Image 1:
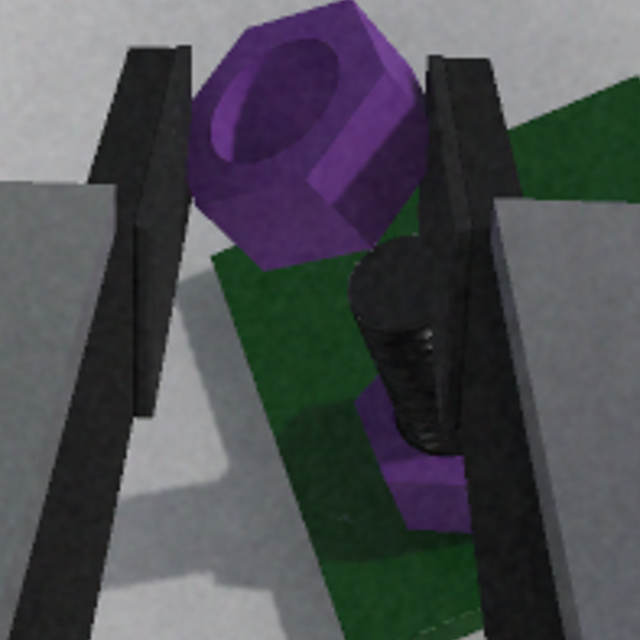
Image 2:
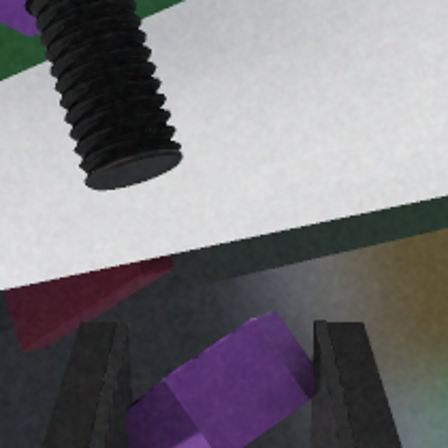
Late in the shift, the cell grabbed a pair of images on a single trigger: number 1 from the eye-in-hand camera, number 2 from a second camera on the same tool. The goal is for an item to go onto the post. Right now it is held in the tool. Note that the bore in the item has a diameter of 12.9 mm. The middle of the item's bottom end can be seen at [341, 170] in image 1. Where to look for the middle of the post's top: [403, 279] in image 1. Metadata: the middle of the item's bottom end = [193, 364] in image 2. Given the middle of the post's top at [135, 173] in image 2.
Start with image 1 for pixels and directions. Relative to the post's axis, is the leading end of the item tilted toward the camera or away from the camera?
Toward
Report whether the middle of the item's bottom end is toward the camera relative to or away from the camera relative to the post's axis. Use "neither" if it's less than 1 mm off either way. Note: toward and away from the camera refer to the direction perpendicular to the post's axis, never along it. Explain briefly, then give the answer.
Image 1: leading end at [341, 170], post at [403, 279]
Image 2: leading end at [193, 364], post at [135, 173]
Let g be the gap along the axis, d the offset away from image 1's camera, and s the offset to the right in image 1
s ≈ -1.5 mm
In image 1 it looks 10.7 mm out along the axis: 0.65 g + 0.76 d = 10.7
In image 2 it looks 21.3 mm out along the axis: 0.97 g + 0.22 d + 0.07 s = 21.3
Solving: g = 23.4 mm, d = -5.9 mm
Final answer: Toward
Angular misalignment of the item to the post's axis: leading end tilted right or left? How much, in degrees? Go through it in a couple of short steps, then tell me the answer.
Leading end at [341, 170]
10 mm back along its center line: [275, 101]
If it were straight, that would be at [309, 91]
The difference has a component of 34.9 px left
At about 12.13 px/mm, that's 34.9 / 12.13 = 2.9 mm
Its back end leans asin(2.9 / 10) = 17° that way, so its leading end points right
Final answer: Right, 17°
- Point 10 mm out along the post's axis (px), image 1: [377, 214]
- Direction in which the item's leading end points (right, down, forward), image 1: [0.55, 0.57, 0.61]
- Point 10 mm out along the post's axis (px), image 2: [161, 256]
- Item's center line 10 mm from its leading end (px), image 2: [246, 440]
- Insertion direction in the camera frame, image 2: [-0.30, -0.95, 0.06]
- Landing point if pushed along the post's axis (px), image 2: [130, 162]
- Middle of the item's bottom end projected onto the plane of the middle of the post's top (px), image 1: [405, 327]
